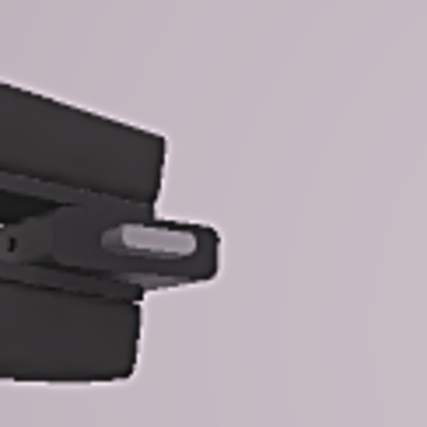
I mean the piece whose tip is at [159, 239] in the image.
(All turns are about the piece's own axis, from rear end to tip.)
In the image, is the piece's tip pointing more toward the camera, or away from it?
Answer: toward
